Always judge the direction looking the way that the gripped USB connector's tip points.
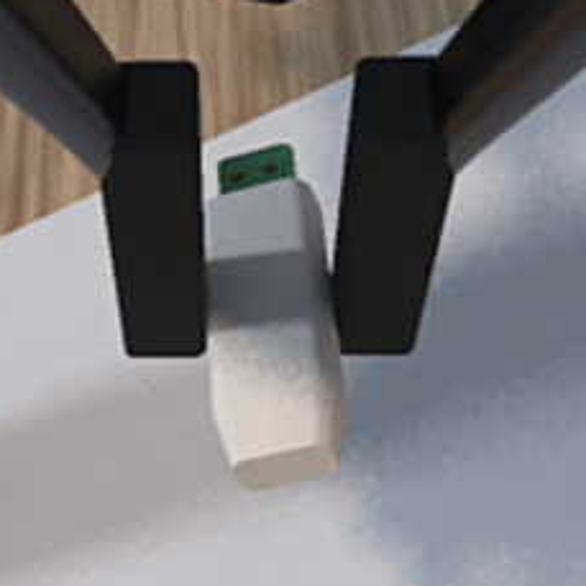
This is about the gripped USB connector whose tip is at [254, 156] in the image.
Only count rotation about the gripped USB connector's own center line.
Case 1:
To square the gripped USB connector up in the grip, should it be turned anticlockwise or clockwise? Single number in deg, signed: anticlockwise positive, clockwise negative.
-18
